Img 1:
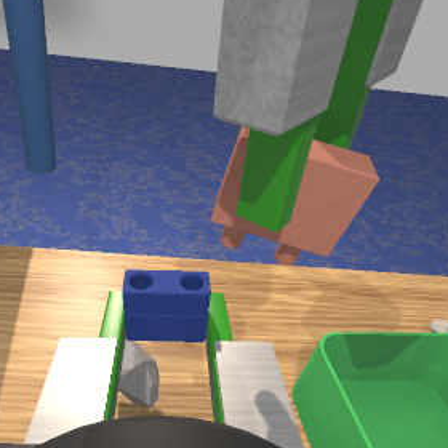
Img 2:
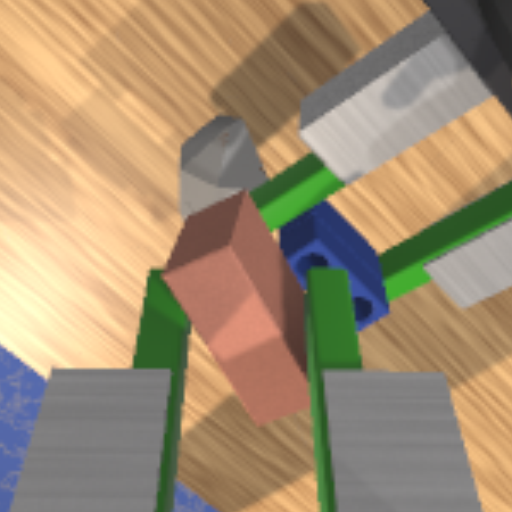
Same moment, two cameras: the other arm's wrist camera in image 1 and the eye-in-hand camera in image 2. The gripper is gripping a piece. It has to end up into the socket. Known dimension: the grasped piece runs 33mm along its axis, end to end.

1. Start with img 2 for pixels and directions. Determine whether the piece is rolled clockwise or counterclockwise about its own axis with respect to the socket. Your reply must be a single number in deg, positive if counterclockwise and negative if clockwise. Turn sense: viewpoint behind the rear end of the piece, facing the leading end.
-12
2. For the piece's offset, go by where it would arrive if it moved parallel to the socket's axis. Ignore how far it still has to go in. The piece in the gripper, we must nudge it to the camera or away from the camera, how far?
Away from the camera, 22 mm.
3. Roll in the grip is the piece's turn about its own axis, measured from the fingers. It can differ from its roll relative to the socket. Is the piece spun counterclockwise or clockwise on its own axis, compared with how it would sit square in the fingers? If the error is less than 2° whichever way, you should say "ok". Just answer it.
counterclockwise
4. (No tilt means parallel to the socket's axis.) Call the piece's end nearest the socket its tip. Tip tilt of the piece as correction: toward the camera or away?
As correction, the tip should be tilted 10° toward the camera.
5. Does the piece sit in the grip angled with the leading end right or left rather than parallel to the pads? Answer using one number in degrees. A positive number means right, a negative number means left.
6
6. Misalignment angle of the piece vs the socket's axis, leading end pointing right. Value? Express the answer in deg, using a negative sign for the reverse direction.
5
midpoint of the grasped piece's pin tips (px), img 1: x=256, y=251
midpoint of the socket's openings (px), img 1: x=166, y=281
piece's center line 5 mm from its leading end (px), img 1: x=262, y=238
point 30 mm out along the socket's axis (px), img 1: x=168, y=197
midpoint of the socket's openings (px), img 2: x=335, y=290
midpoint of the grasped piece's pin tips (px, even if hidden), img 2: x=262, y=251
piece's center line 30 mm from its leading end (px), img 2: x=245, y=333
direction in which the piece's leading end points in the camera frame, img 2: [0.12, -0.43, 0.90]
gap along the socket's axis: 13 mm
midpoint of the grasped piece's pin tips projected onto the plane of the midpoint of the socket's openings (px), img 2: x=261, y=215
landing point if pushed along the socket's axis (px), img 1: x=249, y=283
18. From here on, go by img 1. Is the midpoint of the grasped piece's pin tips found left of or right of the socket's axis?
right
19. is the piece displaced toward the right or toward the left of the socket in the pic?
toward the right
